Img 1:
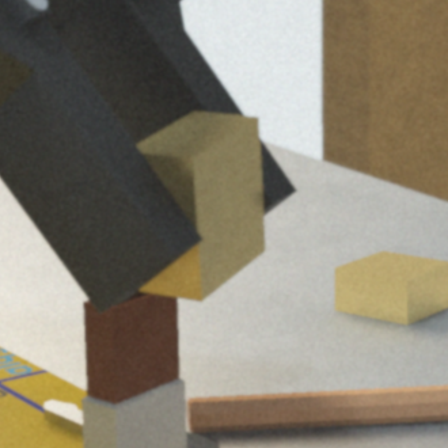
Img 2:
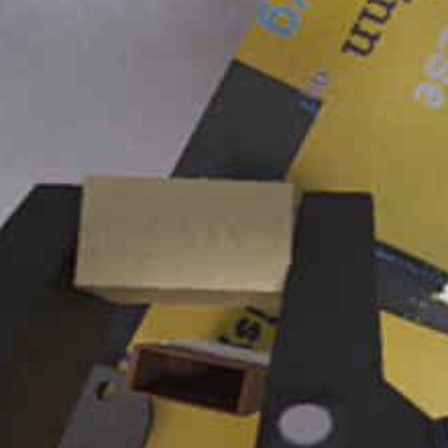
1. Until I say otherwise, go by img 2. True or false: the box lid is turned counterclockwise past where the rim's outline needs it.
True

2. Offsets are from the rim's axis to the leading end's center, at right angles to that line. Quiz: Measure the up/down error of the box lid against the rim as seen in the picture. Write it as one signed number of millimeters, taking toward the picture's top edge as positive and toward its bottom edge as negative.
+17 mm

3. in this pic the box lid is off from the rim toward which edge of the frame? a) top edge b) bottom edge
a

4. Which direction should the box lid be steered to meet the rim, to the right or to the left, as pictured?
It should be steered to the left.

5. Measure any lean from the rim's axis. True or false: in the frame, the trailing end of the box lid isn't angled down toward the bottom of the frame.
True

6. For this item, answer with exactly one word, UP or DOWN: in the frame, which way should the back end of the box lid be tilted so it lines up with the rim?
DOWN

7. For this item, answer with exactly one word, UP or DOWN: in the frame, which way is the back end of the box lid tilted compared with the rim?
UP

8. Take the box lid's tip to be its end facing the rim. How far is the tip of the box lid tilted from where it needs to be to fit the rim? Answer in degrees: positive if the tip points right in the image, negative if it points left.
-8.1°

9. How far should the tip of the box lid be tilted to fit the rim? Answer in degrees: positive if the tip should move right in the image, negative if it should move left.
+8.1°

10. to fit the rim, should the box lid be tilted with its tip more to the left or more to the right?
right
